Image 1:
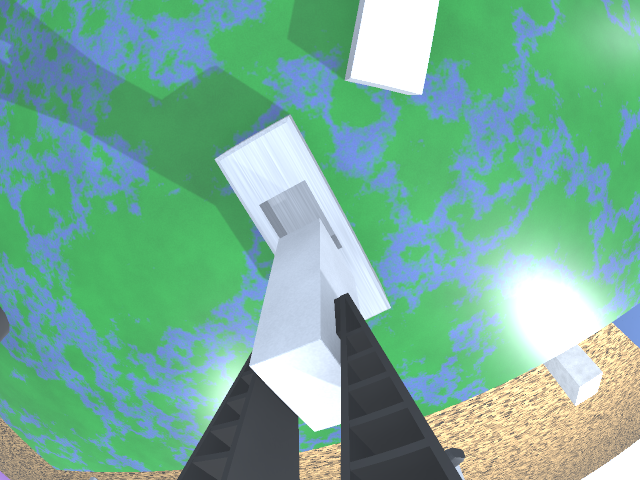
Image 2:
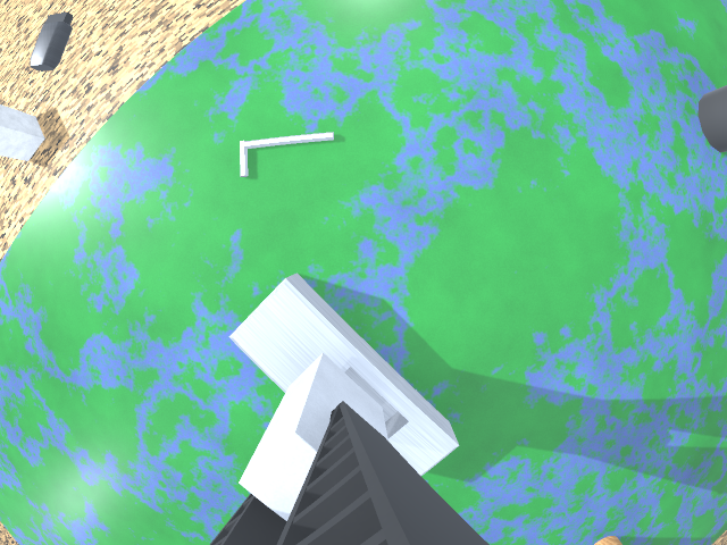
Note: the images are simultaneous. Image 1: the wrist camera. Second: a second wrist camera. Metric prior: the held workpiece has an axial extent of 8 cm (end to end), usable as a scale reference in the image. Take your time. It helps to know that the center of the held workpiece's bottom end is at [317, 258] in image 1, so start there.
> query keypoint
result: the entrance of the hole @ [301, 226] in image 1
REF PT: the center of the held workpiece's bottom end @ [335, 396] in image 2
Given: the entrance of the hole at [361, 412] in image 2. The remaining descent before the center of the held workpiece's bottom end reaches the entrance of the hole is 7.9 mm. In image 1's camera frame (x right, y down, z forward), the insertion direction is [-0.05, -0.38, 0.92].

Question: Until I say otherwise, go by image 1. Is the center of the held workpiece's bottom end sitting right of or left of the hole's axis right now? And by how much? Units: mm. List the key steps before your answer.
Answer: Tip at [317, 258], hole at [301, 226]
Gap along the axis ≈ 7.9 mm
Pushed straight in, it lands at [316, 251]
Its miss has a component of 13.3 px right
Scale that way ≈ 2.06 px/mm
Offset = 13.3 / 2.06 = 6.5 mm
Answer: 6.5 mm right
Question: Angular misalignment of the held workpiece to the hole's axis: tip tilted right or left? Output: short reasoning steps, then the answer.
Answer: Tip at [317, 258]
50 mm back along its center line: [317, 326]
If it were straight, that would be at [325, 321]
The difference has a component of 8.0 px left
At about 2.88 px/mm, that's 8.0 / 2.88 = 2.8 mm
Its tail end leans asin(2.8 / 50) = 3° that way, so its tip points right
Answer: Right
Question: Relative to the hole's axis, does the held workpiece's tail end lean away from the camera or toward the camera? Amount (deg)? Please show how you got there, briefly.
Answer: Tip at [317, 258]
50 mm back along its center line: [317, 326]
If it were straight, that would be at [325, 321]
The difference has a component of 3.9 px away from the camera
At about 2.28 px/mm, that's 3.9 / 2.28 = 1.7 mm
Its tail end leans asin(1.7 / 50) = 2° that way, so its tip points toward the camera
Answer: 2° away
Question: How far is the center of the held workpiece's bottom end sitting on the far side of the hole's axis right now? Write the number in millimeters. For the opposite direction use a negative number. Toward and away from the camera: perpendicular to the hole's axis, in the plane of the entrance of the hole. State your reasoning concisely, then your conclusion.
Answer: Image 1: tip at [317, 258], hole at [301, 226]
Image 2: tip at [335, 396], hole at [361, 412]
Let g be the gap along the axis, d the offset away from image 1's camera, and s the offset to the right in image 1
s ≈ 6.4 mm
In image 1 it looks 15.4 mm out along the axis: 0.35 g + 0.94 d - 0.05 s = 15.4
In image 2 it looks -5.9 mm out along the axis: 0.42 g - 0.83 d + 0.36 s = -5.9
Solving: g = 7.8 mm, d = 13.8 mm
Answer: +13.8
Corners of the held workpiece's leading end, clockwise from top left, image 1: [278, 238], [319, 217], [354, 277], [315, 295]
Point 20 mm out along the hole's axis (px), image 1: [302, 243]
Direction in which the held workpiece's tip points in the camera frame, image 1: [0.00, -0.42, 0.91]
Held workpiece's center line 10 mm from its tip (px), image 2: [334, 405]
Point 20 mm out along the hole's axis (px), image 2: [359, 432]
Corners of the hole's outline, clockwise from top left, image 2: [312, 400], [350, 366], [409, 421], [371, 452]
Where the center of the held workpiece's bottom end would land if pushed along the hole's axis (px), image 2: [337, 390]
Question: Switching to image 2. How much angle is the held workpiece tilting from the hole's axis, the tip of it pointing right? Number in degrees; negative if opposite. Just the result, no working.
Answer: -2
